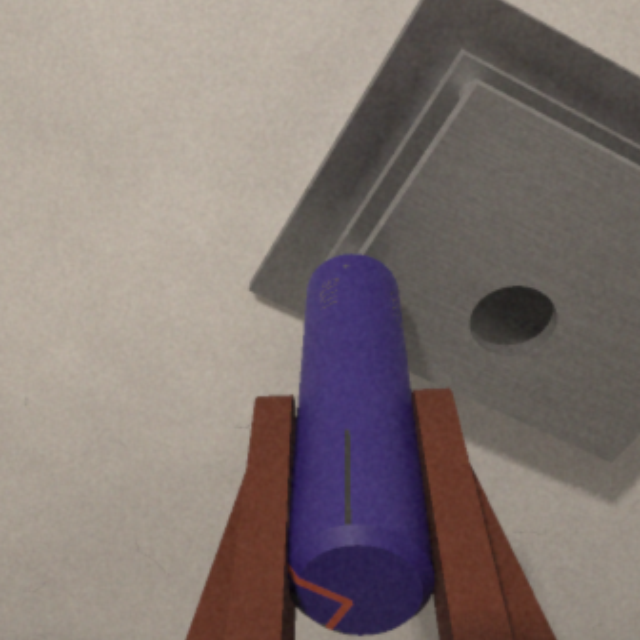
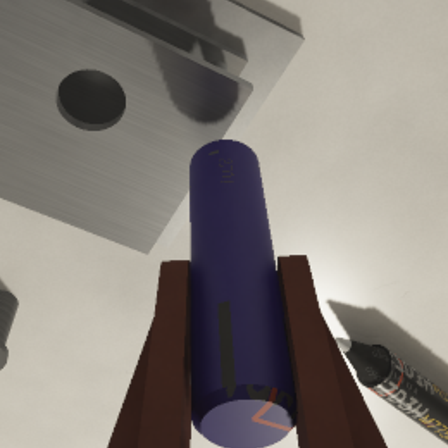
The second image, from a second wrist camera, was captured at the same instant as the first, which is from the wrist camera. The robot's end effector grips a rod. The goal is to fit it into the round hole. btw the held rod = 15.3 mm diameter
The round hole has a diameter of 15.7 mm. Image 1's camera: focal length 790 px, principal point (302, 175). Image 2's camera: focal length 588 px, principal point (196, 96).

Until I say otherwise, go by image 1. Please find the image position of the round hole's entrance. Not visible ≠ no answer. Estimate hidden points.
(513, 321)
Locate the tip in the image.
(352, 290)
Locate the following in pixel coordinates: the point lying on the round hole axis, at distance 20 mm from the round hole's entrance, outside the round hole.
(538, 398)
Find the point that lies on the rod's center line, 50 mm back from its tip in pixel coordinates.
(357, 529)
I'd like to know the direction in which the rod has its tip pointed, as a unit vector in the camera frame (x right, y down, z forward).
[0.05, -0.39, 0.92]
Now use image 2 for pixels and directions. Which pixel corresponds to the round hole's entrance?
(91, 101)
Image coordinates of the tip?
(224, 163)
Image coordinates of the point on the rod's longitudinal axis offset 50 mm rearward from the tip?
(241, 373)
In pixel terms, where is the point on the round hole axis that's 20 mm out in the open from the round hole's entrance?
(75, 150)
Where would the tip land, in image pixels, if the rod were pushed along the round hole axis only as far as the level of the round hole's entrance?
(222, 144)
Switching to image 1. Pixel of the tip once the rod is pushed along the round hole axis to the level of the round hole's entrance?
(351, 264)
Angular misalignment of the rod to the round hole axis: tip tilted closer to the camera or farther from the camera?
Farther
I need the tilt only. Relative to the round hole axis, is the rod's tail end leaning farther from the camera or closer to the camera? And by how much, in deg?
Closer, 4°
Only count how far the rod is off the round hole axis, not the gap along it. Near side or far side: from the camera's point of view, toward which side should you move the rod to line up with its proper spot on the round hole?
Far side
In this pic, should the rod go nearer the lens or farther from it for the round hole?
Farther
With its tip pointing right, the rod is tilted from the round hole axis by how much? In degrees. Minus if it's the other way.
0
